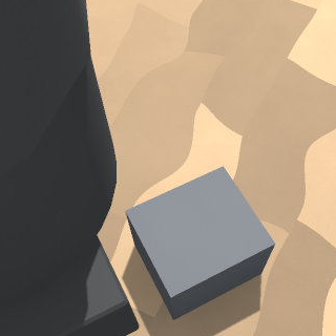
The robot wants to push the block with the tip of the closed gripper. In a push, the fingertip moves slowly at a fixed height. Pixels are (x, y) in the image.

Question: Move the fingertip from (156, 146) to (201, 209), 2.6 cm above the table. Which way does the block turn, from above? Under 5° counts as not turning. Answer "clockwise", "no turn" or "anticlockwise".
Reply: clockwise

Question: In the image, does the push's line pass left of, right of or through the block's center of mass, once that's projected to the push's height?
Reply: Right of it

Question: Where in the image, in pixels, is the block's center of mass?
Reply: (198, 244)
